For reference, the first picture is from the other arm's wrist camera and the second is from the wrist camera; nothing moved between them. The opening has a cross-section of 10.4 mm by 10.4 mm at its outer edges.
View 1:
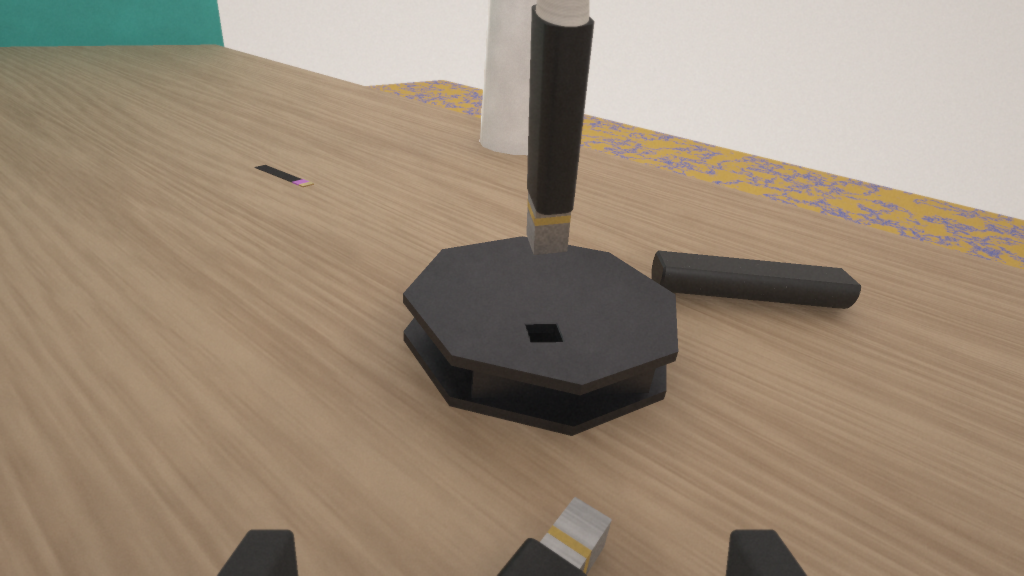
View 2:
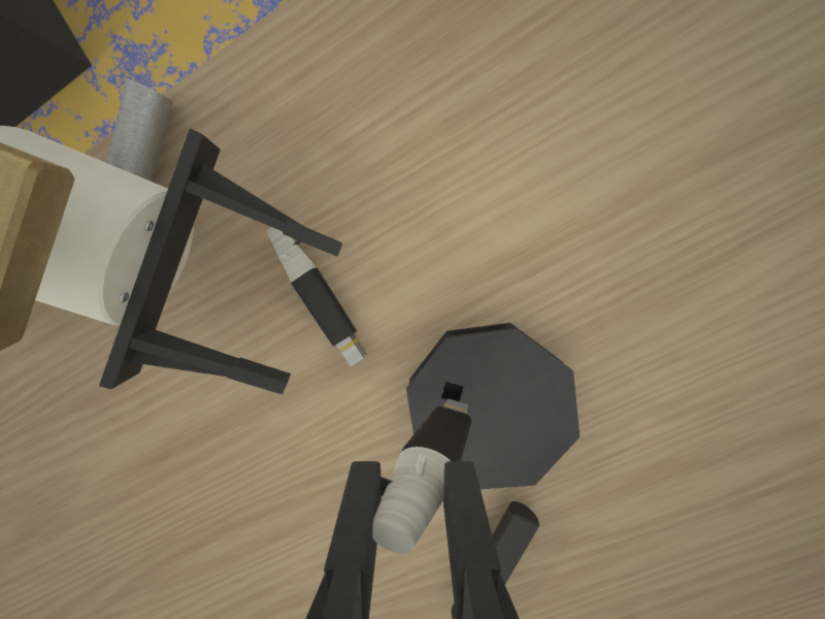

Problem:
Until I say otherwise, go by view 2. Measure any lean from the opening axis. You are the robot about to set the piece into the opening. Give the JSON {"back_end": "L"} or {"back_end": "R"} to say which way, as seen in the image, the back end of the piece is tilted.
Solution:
{"back_end": "L"}
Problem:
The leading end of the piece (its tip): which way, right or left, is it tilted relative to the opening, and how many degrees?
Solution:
Right, 9°
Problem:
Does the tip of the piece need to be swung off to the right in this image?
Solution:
No.
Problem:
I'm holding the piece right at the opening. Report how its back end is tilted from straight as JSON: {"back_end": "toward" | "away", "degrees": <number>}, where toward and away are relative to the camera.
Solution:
{"back_end": "toward", "degrees": 10}
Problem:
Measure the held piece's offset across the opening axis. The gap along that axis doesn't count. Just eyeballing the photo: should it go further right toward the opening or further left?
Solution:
It should go further left.
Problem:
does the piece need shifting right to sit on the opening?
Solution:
no
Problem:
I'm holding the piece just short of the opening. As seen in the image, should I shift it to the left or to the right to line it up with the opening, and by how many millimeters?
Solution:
To the left, 1.4 mm
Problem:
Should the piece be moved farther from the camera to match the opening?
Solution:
Yes
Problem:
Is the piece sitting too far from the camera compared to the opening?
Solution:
No
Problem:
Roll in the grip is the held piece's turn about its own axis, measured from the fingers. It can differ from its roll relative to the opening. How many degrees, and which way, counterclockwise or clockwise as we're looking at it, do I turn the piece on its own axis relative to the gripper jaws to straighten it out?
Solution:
13 degrees counterclockwise
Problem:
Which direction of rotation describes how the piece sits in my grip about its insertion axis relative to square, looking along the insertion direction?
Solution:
Clockwise
